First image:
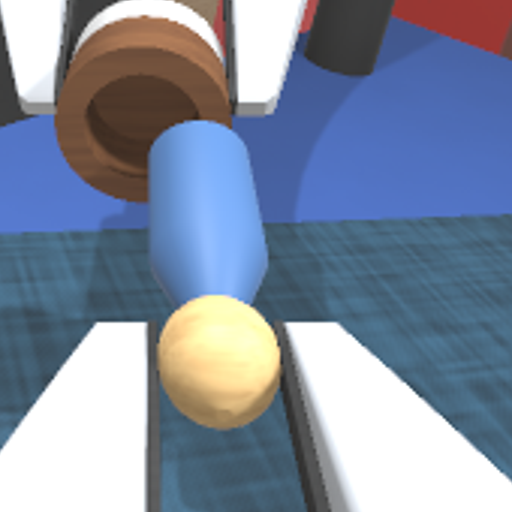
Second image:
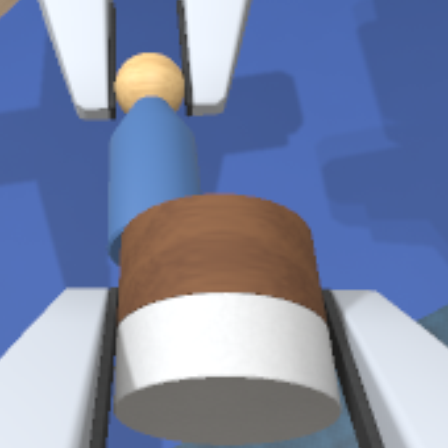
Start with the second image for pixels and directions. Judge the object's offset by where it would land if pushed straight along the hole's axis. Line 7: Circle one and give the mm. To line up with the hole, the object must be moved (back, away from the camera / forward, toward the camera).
Forward, toward the camera, 4.8 mm

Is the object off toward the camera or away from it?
away

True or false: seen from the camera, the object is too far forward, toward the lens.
False

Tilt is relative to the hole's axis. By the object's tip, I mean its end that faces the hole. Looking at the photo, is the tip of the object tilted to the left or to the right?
To the right.

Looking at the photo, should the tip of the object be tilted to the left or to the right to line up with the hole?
To the left.

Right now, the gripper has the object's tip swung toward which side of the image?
Right

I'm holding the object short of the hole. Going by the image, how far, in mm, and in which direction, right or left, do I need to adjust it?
9.2 mm, right

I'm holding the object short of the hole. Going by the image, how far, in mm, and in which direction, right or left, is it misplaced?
9.2 mm, left

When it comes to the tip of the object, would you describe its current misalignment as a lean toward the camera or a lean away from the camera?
Toward

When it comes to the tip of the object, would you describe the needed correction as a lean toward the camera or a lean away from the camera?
Away

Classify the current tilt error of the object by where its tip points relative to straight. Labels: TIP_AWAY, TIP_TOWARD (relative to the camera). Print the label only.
TIP_TOWARD
